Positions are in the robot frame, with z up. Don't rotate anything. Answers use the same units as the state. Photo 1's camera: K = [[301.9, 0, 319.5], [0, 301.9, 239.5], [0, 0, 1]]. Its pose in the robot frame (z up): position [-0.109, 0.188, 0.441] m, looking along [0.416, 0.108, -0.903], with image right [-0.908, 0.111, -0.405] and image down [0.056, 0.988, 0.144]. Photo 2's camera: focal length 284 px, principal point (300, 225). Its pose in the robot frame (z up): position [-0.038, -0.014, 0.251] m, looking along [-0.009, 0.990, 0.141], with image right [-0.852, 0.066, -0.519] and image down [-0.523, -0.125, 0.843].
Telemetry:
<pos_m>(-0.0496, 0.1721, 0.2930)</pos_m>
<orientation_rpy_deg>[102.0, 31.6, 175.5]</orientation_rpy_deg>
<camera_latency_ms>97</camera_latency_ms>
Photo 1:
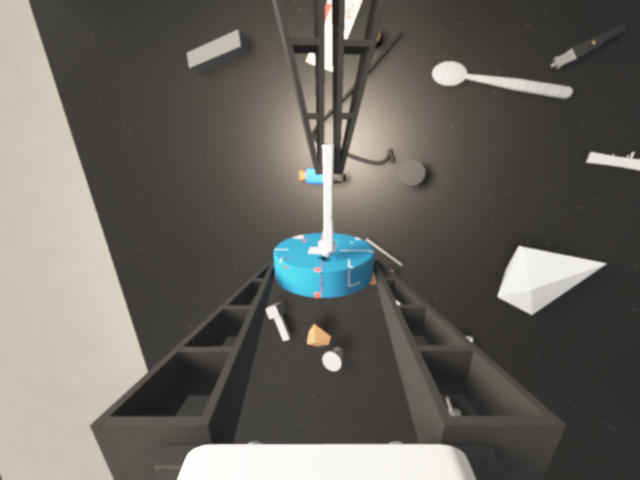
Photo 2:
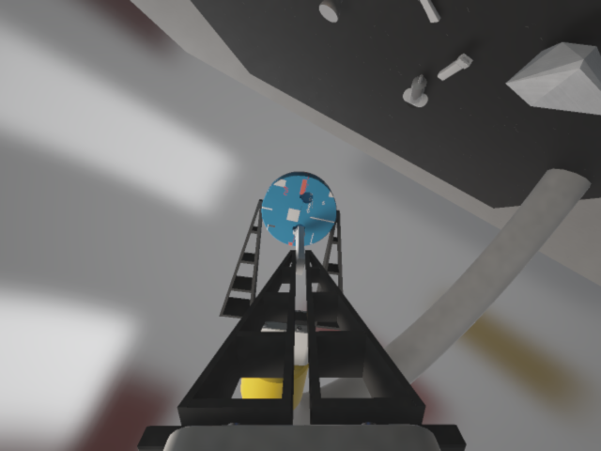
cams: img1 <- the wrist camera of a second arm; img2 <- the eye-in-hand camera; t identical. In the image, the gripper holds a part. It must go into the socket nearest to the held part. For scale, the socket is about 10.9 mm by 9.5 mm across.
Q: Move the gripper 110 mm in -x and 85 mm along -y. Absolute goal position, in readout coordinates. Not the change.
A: (-0.1596, 0.0871, 0.2930)
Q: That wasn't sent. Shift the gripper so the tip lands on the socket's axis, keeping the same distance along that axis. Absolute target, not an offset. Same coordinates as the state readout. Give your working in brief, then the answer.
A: Now at (-0.0496, 0.1721, 0.2930)
Move by (0.0001, 0.0000, 0.0000)
x: -0.0496 + 0.0001 = -0.0495
y: 0.1721 + 0.0000 = 0.1721
z: 0.2930 + 0.0000 = 0.2930
Answer: (-0.0495, 0.1721, 0.2930)
